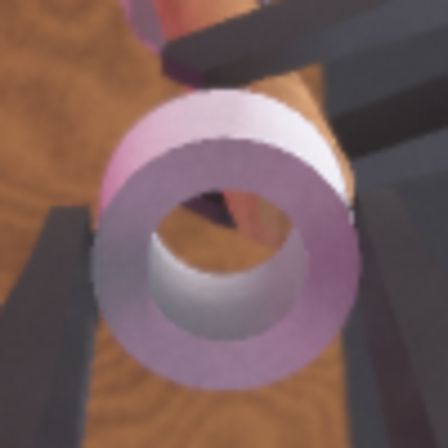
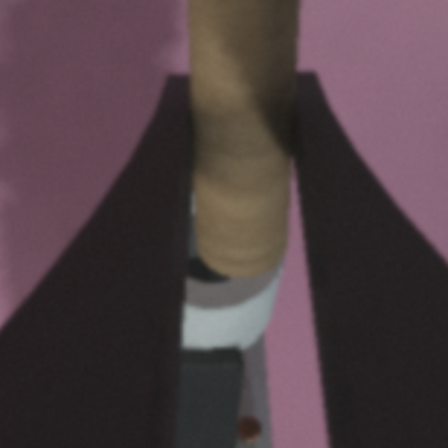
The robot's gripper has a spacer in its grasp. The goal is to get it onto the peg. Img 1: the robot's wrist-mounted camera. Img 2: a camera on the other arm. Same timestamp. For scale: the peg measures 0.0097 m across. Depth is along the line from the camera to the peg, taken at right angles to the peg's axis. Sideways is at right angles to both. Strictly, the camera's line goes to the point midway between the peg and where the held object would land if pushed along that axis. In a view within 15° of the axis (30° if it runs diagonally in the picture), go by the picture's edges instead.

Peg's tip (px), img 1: (295, 202)
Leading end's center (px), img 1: (223, 206)
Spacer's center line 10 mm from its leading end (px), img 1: (225, 255)
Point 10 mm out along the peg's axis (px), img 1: (321, 256)
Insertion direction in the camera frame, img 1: [-0.19, -0.32, 0.93]
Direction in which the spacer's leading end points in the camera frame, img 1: [-0.06, -0.25, 0.97]
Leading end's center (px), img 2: (211, 243)
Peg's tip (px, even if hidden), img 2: (242, 250)
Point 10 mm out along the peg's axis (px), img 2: (241, 304)
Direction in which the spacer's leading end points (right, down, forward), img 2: [0.12, -0.66, -0.74]
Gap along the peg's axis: 7 mm
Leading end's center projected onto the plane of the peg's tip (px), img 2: (210, 205)
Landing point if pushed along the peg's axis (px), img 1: (210, 171)

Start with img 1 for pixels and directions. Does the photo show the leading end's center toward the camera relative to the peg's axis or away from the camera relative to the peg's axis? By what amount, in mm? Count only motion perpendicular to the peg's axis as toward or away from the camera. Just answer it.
5 mm toward

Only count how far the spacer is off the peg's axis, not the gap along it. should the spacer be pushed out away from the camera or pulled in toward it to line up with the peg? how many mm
pushed out away from the camera, 5 mm

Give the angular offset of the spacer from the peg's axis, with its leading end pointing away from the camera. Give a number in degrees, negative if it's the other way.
7

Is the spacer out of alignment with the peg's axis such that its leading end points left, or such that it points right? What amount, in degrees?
5° right

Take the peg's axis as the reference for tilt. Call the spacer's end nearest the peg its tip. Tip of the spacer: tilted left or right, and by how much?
Right by 5°

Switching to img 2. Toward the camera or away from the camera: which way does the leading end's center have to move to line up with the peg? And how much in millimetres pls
6 mm toward

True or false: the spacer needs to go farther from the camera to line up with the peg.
False

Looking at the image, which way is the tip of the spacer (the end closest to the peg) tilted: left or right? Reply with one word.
right

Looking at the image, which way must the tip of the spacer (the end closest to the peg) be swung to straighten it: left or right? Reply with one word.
left
